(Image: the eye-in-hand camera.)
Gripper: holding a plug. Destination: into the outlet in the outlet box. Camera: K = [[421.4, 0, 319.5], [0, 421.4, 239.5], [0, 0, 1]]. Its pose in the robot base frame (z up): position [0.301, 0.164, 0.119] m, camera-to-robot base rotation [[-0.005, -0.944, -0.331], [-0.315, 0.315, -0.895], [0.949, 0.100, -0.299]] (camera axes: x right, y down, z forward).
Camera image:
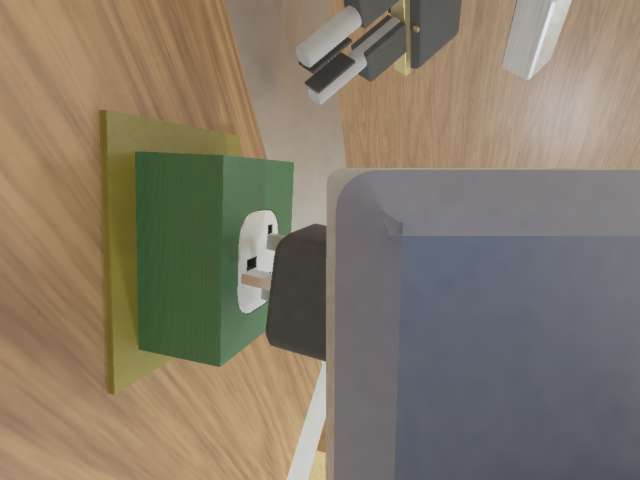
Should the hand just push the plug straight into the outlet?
Not yet. Swing the plug's rear end 5° up in the image, pivoting on its leading end. Move the plug 5 mm up in the image and 12 mm farther from the camera. Then push it straight in.
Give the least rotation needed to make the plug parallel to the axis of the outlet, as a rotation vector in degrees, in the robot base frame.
[1, 5, 0]
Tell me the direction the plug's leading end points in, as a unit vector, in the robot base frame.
[0.09, -0.02, -1.00]
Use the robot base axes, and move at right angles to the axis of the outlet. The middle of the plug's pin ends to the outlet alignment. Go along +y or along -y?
-y
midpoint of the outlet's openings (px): (259, 260)
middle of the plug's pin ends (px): (255, 271)
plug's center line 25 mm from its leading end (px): (313, 285)
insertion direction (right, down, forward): [-0.95, -0.10, 0.30]
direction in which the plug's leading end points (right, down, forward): [-0.94, -0.19, 0.28]
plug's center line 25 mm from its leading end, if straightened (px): (313, 279)
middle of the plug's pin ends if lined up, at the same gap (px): (268, 261)
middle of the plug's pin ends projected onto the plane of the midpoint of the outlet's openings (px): (245, 269)
